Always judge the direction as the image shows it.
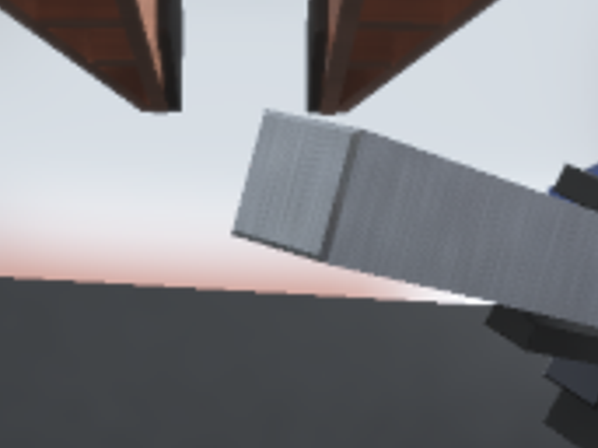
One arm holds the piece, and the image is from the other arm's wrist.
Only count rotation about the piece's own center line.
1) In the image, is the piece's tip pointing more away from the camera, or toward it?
Toward
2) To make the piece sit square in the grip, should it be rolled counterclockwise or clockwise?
Clockwise
